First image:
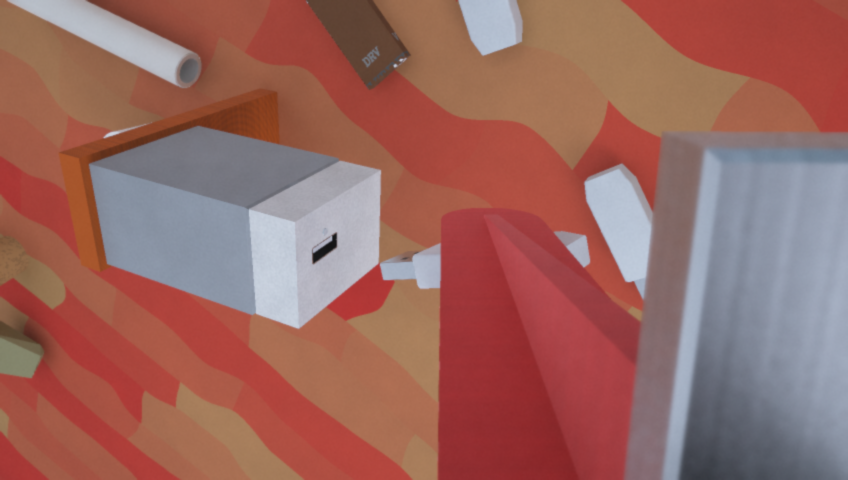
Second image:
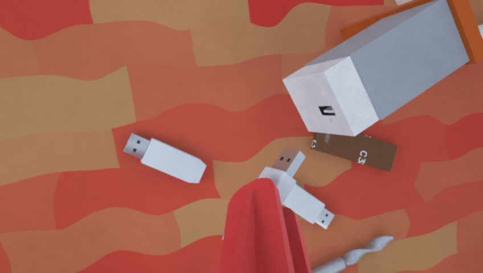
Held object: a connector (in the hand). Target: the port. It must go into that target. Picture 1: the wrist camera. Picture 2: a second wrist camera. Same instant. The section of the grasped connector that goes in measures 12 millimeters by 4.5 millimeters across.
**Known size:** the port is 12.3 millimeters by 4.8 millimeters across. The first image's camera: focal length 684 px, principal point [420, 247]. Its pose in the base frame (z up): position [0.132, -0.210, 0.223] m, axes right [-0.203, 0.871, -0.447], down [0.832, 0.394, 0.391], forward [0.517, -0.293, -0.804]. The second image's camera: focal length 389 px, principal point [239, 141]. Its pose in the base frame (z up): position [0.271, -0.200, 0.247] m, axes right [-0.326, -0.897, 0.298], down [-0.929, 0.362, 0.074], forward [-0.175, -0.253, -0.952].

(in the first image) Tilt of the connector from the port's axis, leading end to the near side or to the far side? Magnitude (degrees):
far side, 17°

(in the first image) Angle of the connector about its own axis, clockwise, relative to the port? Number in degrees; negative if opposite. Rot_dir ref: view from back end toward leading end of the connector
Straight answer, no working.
8

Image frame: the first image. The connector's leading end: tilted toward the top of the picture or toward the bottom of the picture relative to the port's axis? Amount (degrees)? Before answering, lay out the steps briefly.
Leading end at [395, 265]
30 mm back along its center line: [496, 260]
If it were straight, that would be at [505, 297]
The difference has a component of 32.0 px toward the top of the picture
At about 4.26 px/mm, that's 32.0 / 4.26 = 7.5 mm
Its back end leans asin(7.5 / 30) = 14° that way, so its leading end points toward the bottom of the picture
Final answer: down, 14°

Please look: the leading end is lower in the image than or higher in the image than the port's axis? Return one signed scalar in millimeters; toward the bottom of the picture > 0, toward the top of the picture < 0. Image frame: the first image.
-0.8

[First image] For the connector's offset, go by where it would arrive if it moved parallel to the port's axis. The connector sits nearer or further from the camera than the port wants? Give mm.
Nearer, 10.0 mm.

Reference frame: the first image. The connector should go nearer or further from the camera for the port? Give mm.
Further, 10.0 mm.
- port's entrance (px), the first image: [324, 247]
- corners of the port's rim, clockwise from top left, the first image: [312, 248], [336, 232], [336, 247], [312, 264]
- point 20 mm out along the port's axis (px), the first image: [386, 265]
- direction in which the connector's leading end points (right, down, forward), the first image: [-0.79, 0.05, 0.61]
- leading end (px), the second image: [295, 152]
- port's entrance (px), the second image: [326, 110]
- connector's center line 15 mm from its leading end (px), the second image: [277, 179]
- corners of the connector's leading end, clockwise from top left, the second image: [284, 147], [300, 150], [306, 156], [290, 153]
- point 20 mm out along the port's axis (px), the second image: [293, 131]
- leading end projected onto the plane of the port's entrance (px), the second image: [341, 121]
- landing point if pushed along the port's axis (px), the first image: [307, 239]

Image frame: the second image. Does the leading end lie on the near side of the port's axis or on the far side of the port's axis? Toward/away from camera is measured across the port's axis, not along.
near side
